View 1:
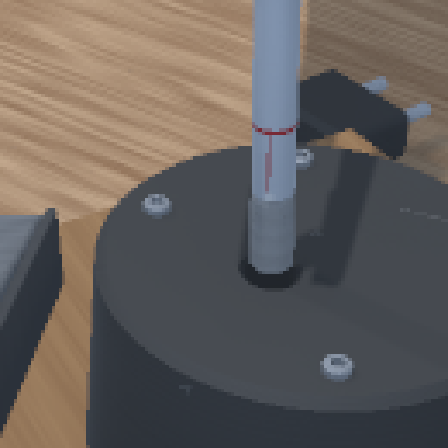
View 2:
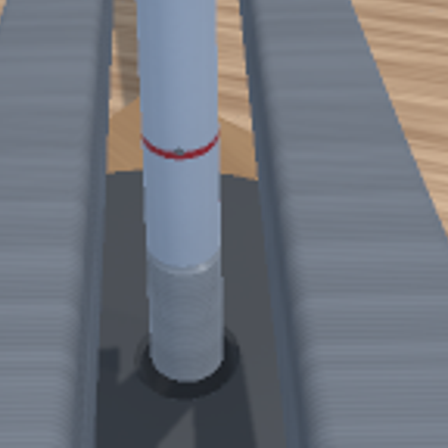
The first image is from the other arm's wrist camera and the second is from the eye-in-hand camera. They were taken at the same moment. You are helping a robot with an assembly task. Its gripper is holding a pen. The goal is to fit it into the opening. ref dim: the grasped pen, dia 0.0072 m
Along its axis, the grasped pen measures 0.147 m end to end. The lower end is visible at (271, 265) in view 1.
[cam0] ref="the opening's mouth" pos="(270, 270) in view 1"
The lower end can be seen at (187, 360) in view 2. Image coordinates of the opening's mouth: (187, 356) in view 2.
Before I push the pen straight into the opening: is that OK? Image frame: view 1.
No. Swing the pen's back end 4.5° right, pivoting on its lower end. Move the pen 0.9 mm to the near side. Then slide it straight in.
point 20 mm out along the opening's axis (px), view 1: (282, 167)
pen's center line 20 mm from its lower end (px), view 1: (273, 161)
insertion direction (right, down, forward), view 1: [-0.12, 0.86, 0.50]
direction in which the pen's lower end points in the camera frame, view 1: [-0.04, 0.87, 0.49]
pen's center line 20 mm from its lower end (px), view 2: (182, 194)
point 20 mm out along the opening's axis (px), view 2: (165, 191)
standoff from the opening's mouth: 0.4 mm
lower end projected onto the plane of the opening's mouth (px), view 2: (187, 363)
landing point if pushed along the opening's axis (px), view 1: (271, 267)
